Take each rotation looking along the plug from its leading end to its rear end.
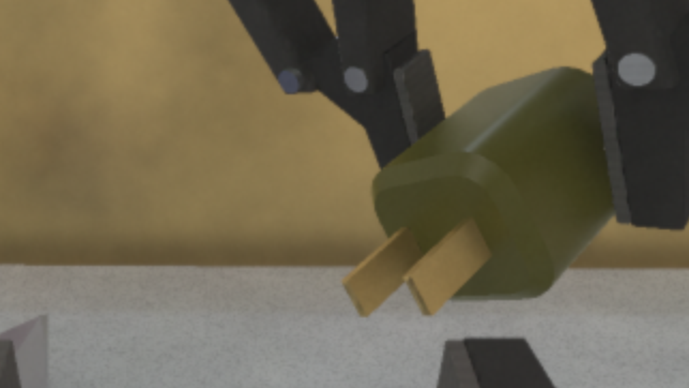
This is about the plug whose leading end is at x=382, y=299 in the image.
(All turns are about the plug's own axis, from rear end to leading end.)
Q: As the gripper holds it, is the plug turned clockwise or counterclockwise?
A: counterclockwise
